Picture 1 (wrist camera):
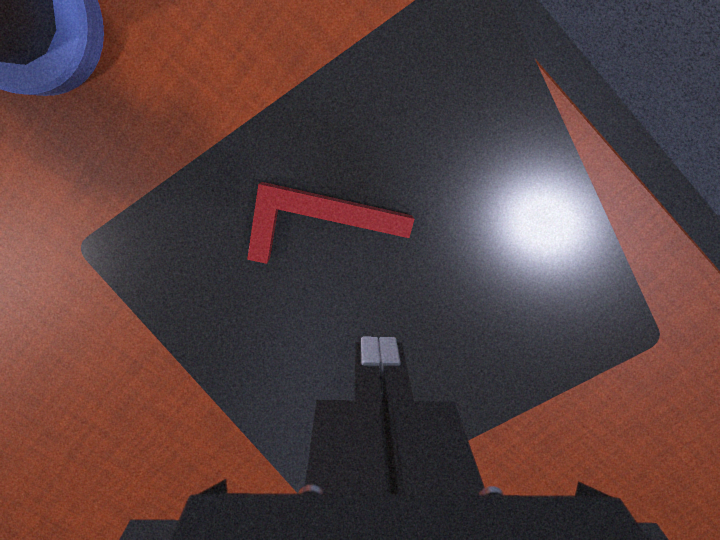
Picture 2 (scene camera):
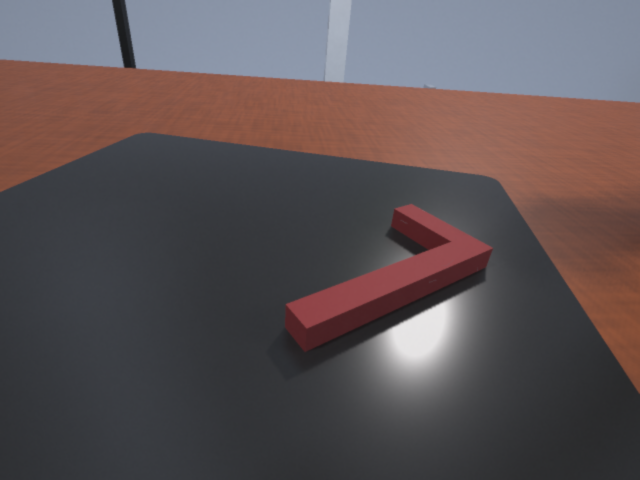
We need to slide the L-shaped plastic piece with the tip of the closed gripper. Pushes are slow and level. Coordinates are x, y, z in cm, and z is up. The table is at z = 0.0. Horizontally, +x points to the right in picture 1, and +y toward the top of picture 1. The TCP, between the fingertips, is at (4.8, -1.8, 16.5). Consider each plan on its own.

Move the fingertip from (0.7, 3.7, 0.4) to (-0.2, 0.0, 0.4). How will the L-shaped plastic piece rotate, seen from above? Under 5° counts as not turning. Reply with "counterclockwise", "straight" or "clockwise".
counterclockwise

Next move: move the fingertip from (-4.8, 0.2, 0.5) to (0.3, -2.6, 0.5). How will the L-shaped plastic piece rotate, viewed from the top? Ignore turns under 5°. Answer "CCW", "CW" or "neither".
CCW

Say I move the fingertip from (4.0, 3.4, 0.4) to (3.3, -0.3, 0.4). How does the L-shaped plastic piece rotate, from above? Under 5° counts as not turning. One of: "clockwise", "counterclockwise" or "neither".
clockwise

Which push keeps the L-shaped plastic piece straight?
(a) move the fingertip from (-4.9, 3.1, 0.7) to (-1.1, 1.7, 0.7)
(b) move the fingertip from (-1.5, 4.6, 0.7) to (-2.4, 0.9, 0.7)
(a)

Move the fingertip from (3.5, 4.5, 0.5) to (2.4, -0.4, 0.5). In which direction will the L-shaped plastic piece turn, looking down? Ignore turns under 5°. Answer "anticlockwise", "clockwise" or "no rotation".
clockwise

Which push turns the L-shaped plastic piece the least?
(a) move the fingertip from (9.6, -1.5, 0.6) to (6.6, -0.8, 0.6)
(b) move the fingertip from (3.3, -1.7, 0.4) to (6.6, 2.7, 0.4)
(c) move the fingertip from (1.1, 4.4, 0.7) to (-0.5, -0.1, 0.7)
(a)
